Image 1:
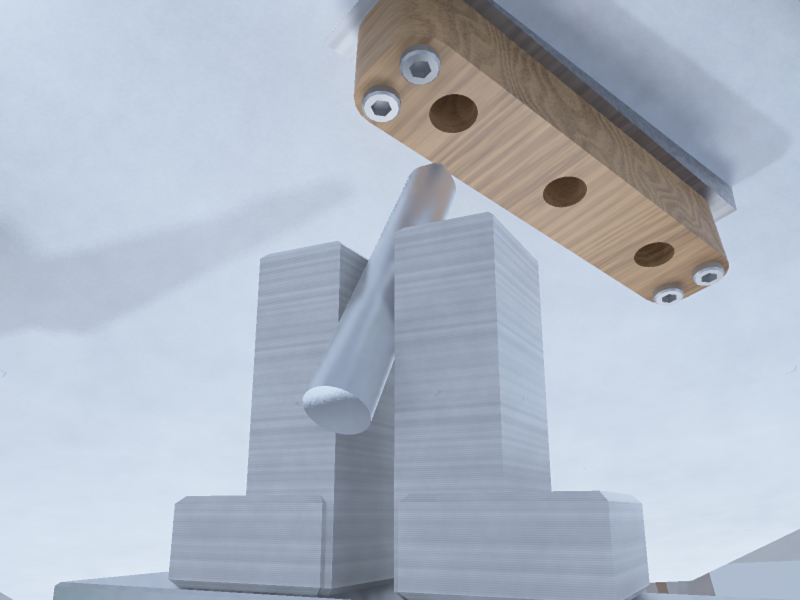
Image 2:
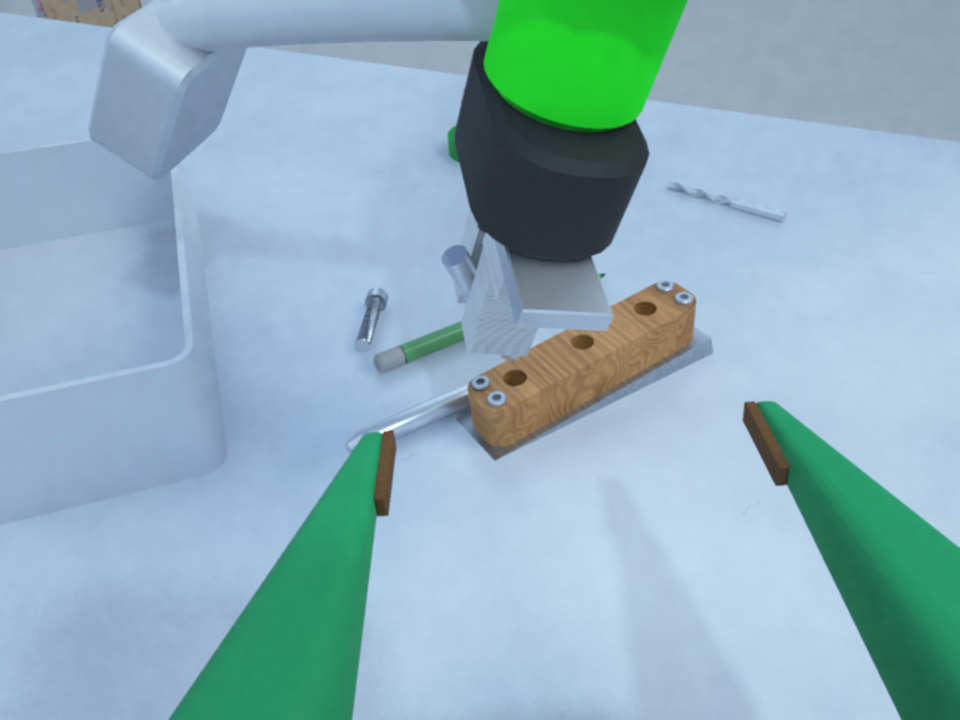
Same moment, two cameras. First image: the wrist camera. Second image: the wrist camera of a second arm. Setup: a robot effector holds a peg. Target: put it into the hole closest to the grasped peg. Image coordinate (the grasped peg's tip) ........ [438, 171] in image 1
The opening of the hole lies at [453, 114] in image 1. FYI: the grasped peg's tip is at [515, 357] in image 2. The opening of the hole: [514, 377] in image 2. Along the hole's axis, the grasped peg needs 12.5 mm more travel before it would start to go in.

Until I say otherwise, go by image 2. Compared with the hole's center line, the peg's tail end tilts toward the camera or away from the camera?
toward
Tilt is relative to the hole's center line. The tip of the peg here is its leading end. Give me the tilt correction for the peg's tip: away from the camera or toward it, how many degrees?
Toward the camera, 10.1°
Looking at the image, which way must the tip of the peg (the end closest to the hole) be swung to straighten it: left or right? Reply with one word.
left
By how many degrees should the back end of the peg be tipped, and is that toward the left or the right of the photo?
16.0°, toward the right.
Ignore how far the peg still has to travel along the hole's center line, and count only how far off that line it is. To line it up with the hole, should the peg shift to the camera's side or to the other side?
the other side
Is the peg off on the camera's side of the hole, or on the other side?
the camera's side
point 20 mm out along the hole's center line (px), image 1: [458, 196]
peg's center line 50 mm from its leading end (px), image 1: [343, 393]
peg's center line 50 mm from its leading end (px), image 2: [457, 261]
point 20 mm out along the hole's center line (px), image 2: [510, 334]
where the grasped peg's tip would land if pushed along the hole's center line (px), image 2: [517, 384]
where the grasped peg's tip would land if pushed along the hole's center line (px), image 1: [436, 122]
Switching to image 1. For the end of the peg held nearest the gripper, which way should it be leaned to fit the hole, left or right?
right
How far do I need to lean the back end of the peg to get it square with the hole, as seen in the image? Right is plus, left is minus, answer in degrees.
13.4°
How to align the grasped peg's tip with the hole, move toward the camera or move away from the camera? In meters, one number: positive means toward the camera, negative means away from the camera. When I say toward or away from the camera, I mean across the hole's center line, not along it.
+0.002
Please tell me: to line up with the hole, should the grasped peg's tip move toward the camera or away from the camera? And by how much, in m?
toward, 0.002 m
